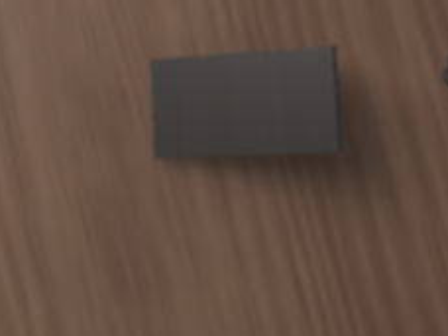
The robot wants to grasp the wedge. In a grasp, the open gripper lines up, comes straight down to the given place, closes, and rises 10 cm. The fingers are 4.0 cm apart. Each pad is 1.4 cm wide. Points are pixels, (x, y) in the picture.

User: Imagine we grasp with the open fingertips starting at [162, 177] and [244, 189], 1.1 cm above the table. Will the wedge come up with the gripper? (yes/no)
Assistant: no
